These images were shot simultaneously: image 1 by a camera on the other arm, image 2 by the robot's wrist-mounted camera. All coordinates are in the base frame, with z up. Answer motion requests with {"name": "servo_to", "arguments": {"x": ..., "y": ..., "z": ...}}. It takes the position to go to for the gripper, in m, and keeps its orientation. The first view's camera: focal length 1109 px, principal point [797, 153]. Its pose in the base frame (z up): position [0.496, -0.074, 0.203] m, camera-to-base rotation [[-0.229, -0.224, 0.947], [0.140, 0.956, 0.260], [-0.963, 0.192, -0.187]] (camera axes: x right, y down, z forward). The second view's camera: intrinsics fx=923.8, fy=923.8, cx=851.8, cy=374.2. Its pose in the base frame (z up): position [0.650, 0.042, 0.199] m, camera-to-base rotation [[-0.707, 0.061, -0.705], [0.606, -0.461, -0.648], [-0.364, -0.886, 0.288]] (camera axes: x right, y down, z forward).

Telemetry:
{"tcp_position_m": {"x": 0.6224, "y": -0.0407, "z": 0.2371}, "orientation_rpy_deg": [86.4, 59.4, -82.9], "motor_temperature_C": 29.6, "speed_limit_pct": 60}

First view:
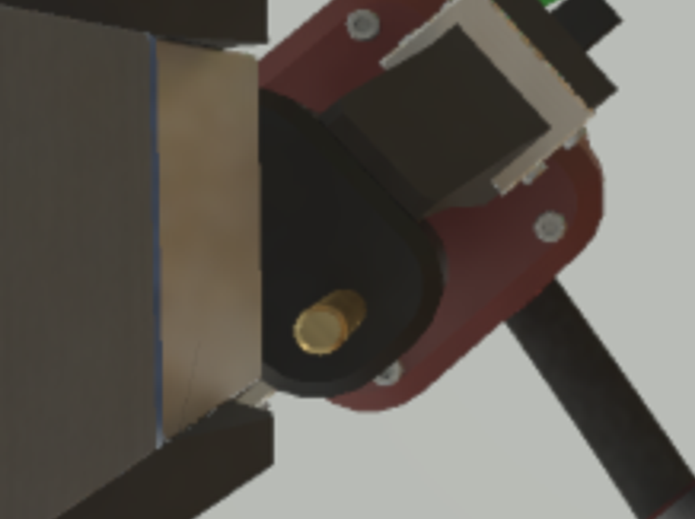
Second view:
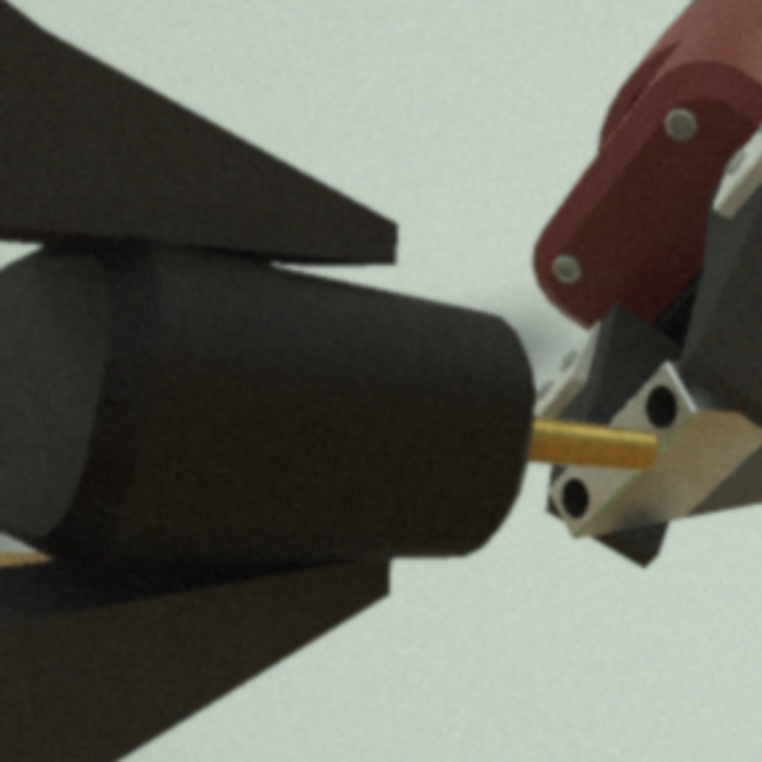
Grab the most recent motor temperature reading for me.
29.6 C
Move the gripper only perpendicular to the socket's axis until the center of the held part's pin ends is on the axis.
{"name": "servo_to", "arguments": {"x": 0.6231, "y": -0.0441, "z": 0.2367}}
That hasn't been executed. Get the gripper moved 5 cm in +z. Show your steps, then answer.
Now at {"x": 0.6224, "y": -0.0407, "z": 0.2371}
Move by {"x": 0.0000, "y": 0.0000, "z": 0.0500}
x: 0.6224 + 0.0000 = 0.6224
y: -0.0407 + 0.0000 = -0.0407
z: 0.2371 + 0.0500 = 0.2871
=> {"name": "servo_to", "arguments": {"x": 0.6224, "y": -0.0407, "z": 0.2871}}
